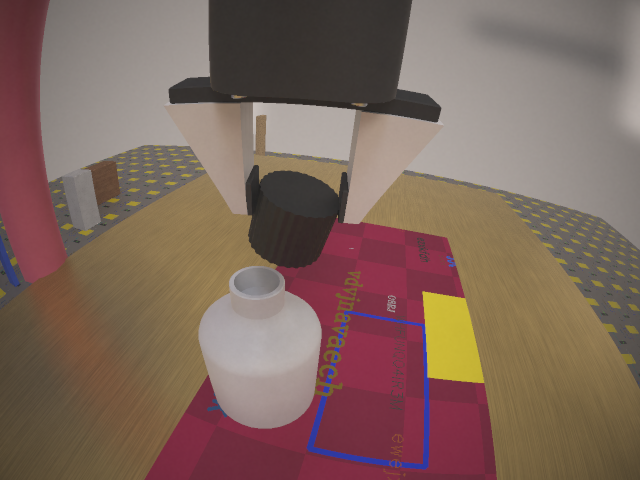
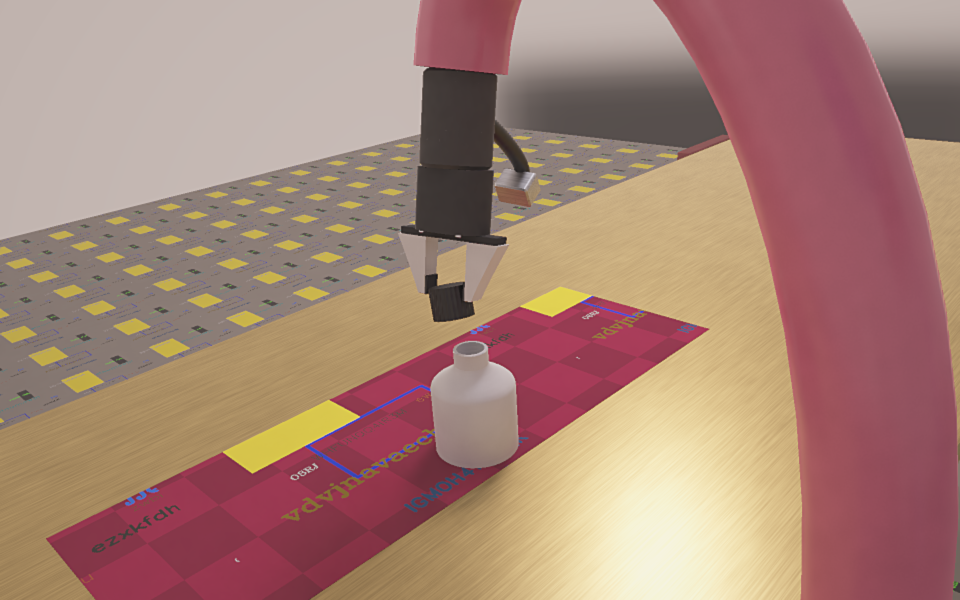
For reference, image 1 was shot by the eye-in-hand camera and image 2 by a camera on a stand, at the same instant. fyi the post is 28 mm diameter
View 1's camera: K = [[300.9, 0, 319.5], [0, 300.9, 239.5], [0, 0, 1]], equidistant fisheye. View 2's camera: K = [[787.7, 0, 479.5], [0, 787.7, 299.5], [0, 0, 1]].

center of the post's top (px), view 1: (256, 280)
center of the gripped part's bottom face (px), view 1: (285, 240)
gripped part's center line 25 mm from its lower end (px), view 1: (300, 194)
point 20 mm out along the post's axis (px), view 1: (255, 245)
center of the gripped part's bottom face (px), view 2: (454, 317)
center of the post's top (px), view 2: (470, 348)
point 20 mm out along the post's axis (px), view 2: (468, 325)
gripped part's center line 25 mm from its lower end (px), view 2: (448, 286)
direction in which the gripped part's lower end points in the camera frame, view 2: [0.17, 0.98, 0.12]
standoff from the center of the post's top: 24 mm
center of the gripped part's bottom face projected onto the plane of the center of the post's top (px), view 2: (456, 344)
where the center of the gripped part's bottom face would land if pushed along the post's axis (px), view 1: (284, 284)
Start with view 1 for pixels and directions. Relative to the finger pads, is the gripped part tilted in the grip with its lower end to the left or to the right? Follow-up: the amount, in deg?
left, 13°
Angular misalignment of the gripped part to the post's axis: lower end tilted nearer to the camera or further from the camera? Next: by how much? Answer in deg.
further, 12°
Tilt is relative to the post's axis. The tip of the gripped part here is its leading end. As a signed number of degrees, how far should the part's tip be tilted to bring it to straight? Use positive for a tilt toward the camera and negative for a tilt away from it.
+12°
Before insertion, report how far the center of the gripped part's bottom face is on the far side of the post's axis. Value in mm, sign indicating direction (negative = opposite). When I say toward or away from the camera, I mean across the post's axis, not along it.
-3
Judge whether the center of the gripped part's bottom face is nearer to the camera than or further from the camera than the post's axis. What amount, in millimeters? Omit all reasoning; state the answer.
nearer, 3 mm
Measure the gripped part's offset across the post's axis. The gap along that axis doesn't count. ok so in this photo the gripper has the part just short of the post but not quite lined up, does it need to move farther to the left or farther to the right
farther to the left
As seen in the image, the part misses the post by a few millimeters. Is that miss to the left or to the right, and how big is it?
To the right, 14 mm
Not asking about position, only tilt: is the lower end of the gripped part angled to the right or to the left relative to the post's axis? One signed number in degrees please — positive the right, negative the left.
-12
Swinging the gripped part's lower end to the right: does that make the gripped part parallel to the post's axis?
yes
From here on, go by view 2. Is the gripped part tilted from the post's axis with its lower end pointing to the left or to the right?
right
